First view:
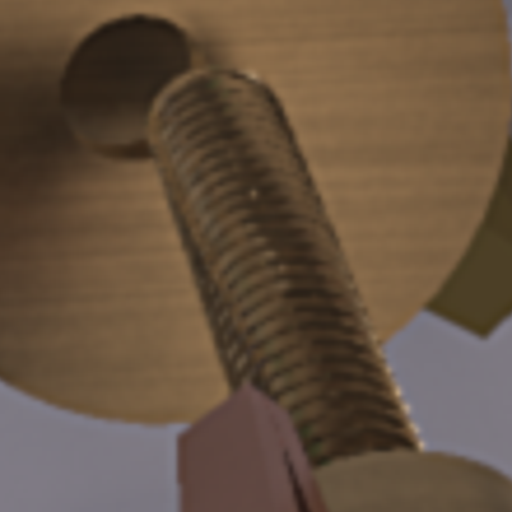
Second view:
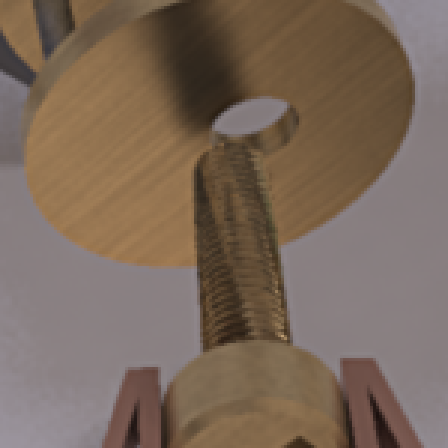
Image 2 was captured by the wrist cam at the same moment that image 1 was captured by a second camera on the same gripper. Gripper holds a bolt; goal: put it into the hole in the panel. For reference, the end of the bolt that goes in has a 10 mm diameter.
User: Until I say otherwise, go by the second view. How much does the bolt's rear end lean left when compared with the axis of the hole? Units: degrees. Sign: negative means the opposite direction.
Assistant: 5.3
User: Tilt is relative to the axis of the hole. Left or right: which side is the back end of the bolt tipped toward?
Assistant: Left
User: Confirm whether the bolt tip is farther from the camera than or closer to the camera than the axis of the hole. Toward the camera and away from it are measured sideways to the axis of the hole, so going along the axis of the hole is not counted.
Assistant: farther
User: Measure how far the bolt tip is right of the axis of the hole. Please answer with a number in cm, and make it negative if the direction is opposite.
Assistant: -0.43
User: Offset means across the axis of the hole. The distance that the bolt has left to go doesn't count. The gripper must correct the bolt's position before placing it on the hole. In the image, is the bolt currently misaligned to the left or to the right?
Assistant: To the left
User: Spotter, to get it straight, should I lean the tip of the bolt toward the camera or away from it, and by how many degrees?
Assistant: Toward the camera, 18.4°
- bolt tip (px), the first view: (212, 117)
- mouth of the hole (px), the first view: (135, 88)
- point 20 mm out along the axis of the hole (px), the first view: (219, 167)
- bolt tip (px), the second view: (230, 174)
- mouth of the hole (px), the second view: (254, 129)
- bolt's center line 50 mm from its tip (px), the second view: (255, 441)
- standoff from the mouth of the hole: 0.47 cm
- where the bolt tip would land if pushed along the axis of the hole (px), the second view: (222, 146)
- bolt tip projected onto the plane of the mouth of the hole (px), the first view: (192, 100)
